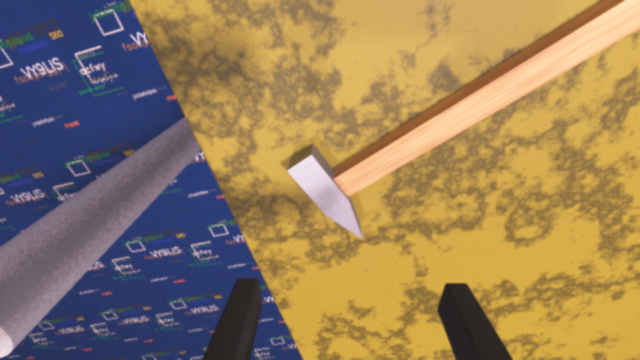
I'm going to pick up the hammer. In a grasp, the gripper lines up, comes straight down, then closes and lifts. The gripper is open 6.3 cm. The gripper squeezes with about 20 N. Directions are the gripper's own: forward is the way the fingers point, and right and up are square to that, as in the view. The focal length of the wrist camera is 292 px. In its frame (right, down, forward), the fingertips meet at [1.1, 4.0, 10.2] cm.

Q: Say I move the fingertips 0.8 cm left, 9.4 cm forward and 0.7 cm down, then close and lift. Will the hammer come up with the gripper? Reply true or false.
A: false

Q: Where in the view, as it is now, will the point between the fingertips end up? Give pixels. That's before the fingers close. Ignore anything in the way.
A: [326, 181]

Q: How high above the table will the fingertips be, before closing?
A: 2.7 cm

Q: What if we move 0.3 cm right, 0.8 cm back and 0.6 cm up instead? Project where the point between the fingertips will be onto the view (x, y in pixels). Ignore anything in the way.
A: [364, 303]
